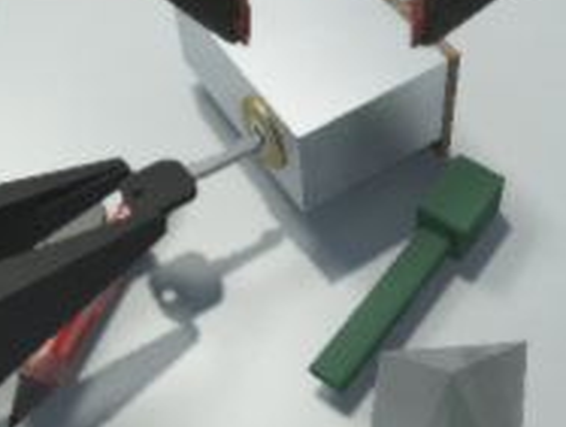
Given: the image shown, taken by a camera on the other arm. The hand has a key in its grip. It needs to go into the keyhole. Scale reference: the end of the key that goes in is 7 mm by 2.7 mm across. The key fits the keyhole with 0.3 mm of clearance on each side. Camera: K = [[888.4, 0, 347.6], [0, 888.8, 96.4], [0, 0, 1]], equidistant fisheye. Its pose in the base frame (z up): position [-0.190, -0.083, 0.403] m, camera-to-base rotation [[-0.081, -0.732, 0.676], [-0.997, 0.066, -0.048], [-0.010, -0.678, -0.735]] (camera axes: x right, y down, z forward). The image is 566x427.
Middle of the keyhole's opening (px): (260, 134)
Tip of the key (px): (261, 139)
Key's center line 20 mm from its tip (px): (206, 165)
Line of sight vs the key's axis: 72°
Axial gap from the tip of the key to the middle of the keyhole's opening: 1 mm
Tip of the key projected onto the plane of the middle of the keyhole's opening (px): (264, 137)

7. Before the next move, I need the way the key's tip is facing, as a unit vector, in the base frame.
[0.50, -0.87, -0.04]

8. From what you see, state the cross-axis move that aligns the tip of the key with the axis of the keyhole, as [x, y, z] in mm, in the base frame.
[2.4, 1.4, -1.1]

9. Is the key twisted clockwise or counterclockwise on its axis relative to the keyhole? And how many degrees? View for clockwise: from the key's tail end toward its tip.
Hard to tell from this view: probably between 0° and 65° counterclockwise. I'd look again from closer, or from another side.

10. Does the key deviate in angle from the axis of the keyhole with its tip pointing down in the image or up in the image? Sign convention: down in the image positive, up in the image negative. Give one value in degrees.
1

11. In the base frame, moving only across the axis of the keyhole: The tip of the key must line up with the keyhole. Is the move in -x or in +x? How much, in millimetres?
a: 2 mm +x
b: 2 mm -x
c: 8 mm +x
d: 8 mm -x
a

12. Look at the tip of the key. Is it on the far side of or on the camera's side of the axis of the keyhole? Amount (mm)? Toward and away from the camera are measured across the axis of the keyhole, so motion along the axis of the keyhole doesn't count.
Hard to tell from this view: probably between 6 mm to the camera's side and 9 mm to the far side. A closer look or another angle would help.

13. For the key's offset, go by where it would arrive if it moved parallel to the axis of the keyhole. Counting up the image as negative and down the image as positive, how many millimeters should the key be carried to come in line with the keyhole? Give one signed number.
-2 mm

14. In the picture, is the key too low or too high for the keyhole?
It's too low in the picture.
